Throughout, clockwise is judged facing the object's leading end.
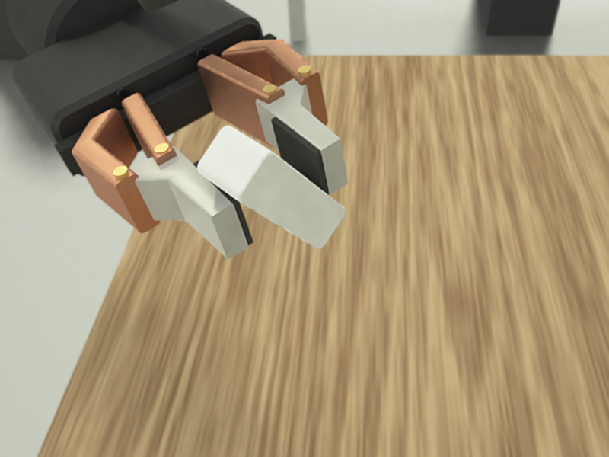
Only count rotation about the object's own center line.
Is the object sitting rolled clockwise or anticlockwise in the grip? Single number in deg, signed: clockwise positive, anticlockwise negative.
-28
